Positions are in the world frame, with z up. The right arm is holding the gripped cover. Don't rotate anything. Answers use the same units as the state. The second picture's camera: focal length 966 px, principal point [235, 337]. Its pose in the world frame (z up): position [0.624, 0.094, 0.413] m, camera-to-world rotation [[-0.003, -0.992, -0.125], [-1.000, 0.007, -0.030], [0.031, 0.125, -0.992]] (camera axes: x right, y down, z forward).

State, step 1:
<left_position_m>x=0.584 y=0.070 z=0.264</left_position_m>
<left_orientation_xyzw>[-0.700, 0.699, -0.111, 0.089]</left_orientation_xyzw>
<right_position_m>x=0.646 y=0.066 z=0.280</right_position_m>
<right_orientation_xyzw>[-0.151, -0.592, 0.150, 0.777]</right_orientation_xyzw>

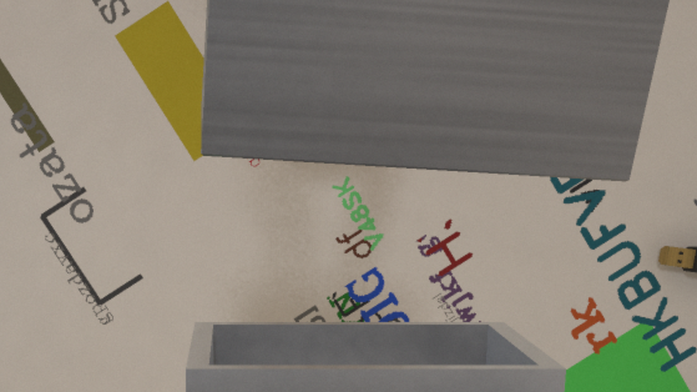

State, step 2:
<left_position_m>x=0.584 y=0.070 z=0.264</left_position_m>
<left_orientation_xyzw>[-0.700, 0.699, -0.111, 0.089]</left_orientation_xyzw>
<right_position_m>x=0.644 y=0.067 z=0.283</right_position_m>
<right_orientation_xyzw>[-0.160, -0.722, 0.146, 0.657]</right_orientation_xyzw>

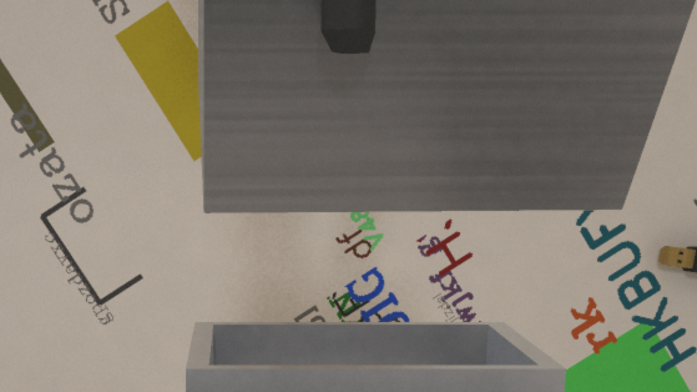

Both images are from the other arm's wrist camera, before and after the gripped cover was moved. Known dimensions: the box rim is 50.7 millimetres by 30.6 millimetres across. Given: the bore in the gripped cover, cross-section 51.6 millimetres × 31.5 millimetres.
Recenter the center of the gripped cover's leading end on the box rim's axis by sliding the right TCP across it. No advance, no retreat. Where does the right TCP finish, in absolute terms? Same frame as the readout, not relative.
x=0.644 y=0.071 z=0.282
